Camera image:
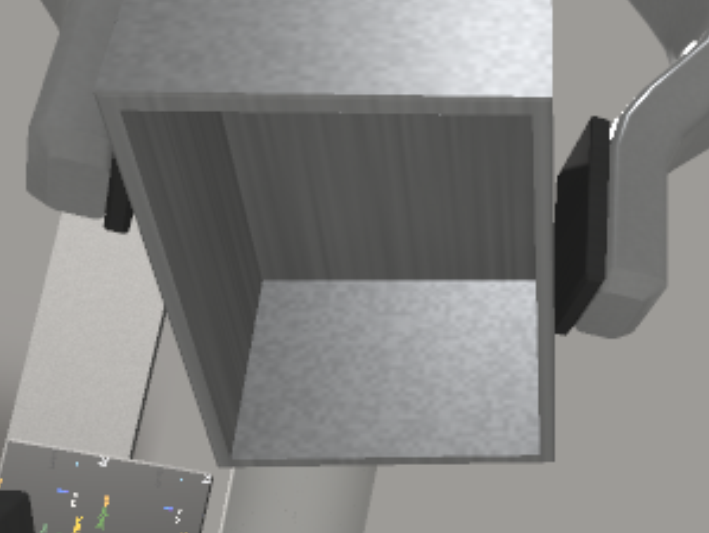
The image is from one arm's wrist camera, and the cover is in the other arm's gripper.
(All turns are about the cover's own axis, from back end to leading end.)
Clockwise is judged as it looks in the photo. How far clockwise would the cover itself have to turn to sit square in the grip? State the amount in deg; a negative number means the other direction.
+19.7
